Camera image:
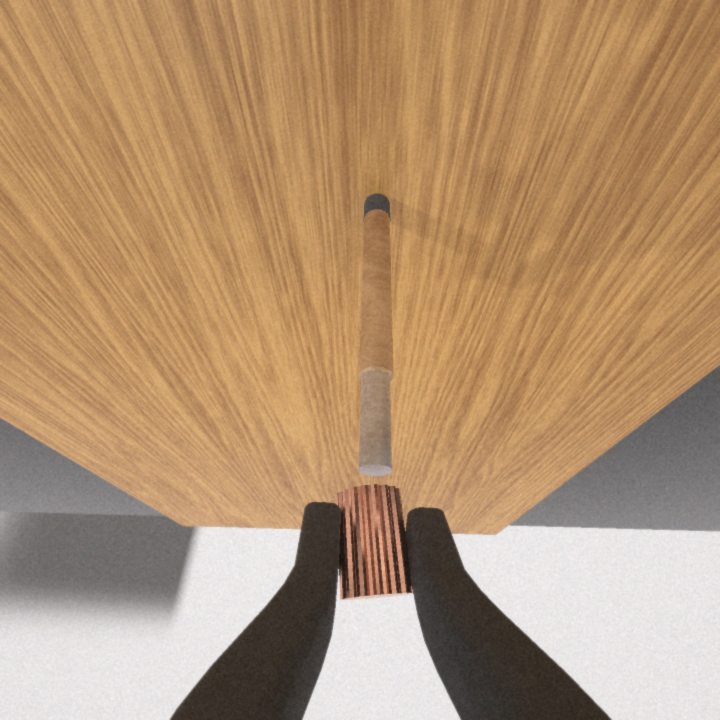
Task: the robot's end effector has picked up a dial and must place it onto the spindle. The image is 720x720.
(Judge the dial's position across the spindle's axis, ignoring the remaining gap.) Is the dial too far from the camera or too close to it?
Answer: Too far from the camera, by 3.6 mm.

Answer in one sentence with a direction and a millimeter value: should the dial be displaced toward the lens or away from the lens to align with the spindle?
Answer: It should be displaced 3.6 mm toward the lens.

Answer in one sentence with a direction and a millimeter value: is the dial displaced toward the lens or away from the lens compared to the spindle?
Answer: It is displaced 3.6 mm away from the lens.

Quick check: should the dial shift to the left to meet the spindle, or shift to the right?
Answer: It should shift to the right.

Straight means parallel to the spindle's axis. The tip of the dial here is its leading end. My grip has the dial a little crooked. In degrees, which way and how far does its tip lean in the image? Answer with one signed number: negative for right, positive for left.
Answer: 6°

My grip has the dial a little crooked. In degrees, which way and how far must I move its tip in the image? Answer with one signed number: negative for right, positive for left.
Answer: -6°

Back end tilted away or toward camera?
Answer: away

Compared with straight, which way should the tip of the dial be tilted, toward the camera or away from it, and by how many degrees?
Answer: Away from the camera, 2°
